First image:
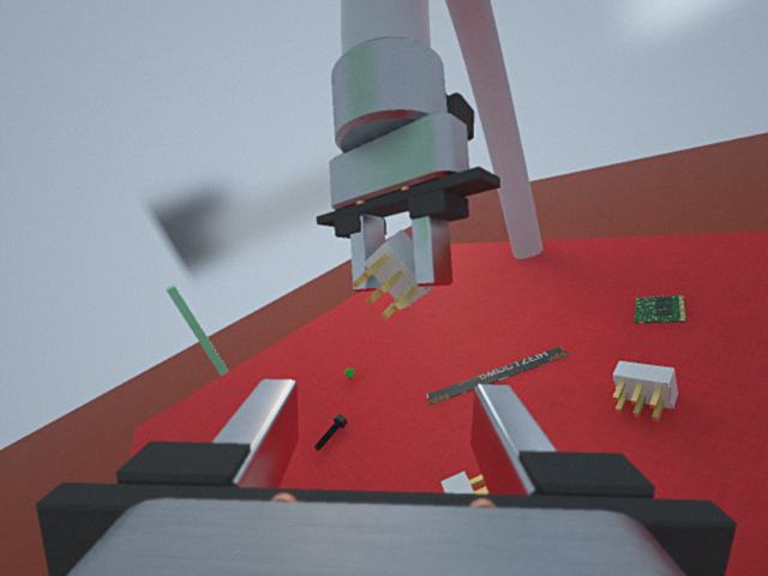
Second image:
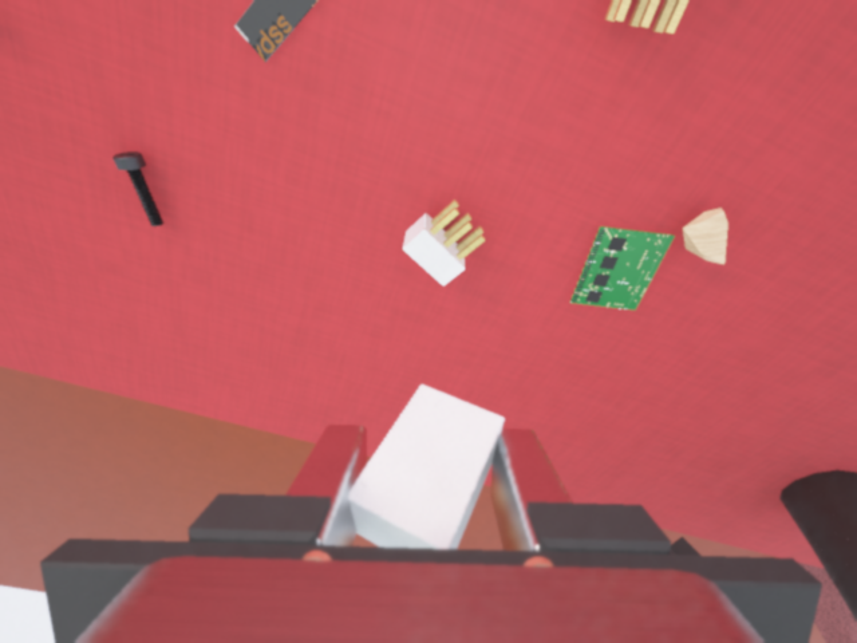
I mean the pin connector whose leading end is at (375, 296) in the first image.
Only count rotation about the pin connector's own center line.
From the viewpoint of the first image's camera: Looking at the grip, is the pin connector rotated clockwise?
No
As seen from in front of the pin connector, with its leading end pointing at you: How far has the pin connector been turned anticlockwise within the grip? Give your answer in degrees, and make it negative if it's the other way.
25
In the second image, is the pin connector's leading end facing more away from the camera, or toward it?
Away
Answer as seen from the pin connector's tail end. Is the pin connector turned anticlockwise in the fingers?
No
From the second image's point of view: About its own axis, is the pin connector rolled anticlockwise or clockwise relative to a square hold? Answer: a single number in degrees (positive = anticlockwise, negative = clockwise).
-25
